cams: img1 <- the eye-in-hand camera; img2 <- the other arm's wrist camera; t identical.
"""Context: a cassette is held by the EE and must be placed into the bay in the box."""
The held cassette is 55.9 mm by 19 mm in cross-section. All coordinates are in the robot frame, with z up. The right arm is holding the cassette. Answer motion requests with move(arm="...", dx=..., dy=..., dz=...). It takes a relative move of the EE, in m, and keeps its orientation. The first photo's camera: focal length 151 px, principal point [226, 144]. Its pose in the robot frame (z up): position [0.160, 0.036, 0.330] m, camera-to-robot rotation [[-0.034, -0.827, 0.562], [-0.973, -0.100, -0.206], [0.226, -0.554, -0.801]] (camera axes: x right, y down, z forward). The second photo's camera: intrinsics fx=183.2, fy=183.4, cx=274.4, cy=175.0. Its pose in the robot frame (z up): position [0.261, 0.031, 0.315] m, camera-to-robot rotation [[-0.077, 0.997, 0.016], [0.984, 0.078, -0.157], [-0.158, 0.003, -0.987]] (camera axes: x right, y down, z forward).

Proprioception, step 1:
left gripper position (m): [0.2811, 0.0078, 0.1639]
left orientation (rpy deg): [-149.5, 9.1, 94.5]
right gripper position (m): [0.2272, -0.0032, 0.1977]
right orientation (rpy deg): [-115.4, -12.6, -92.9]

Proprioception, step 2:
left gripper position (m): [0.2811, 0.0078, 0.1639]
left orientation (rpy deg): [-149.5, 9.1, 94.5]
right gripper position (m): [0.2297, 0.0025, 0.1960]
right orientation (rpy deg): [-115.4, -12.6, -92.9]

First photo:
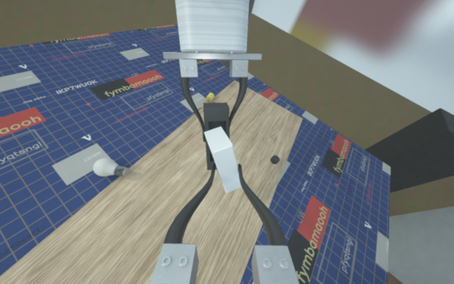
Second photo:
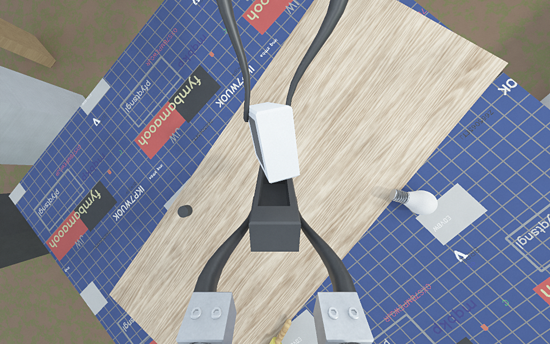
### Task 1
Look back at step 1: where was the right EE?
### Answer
[0.2272, -0.0032, 0.1977]

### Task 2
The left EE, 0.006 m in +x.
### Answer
move(arm="left", dx=0.0060, dy=0.0000, dz=0.0000)
